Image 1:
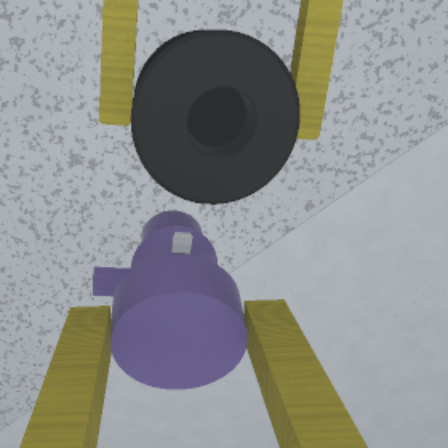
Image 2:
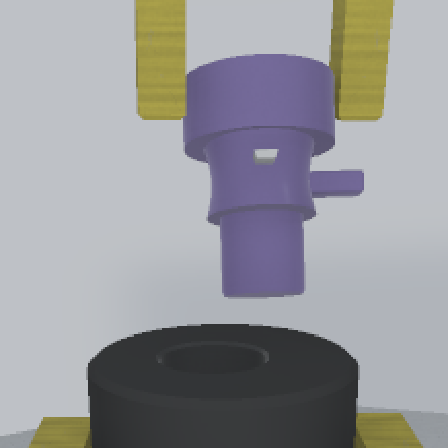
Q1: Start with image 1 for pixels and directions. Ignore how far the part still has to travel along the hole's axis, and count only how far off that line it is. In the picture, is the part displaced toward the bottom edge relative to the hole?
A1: Yes

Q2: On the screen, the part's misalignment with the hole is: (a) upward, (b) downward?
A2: (b) downward

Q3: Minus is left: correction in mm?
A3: 13.9 mm

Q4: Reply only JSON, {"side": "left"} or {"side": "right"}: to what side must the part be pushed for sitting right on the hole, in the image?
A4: {"side": "right"}

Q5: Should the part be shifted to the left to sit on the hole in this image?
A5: No

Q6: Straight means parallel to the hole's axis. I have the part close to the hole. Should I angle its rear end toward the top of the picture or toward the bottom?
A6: Top

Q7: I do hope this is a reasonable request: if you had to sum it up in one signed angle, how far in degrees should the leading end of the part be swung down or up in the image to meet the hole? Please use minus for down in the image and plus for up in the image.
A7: -17°
